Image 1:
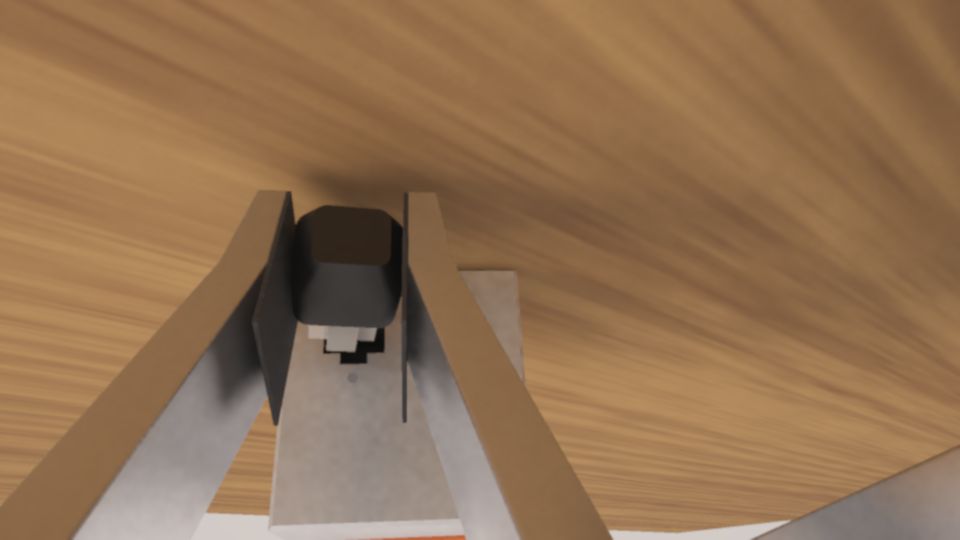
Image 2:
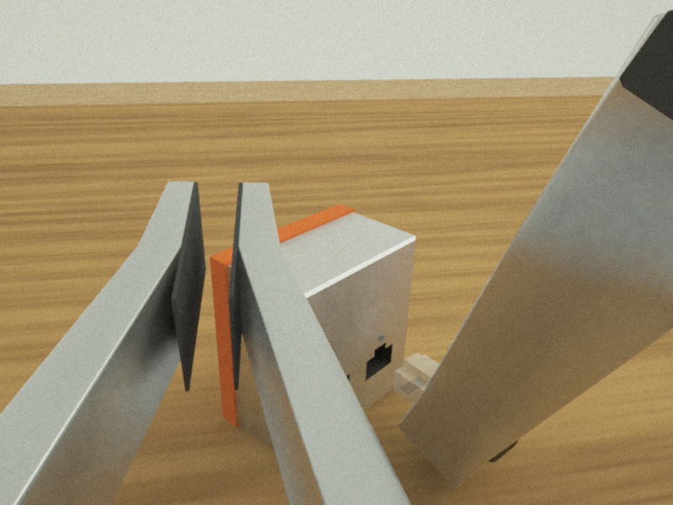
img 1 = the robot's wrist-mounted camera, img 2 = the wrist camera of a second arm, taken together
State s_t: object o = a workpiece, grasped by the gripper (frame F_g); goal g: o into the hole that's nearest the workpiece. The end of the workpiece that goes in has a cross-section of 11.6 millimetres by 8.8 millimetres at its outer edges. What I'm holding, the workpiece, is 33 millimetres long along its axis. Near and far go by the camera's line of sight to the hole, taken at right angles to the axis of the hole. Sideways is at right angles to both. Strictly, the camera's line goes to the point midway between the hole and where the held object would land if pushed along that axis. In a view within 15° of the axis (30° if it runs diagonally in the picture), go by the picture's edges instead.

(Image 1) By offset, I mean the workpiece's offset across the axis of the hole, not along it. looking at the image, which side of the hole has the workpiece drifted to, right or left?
left

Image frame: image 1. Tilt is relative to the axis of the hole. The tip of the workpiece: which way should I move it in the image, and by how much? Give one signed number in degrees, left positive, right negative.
-7°

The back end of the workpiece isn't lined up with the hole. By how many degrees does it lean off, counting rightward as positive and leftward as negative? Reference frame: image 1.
+7°
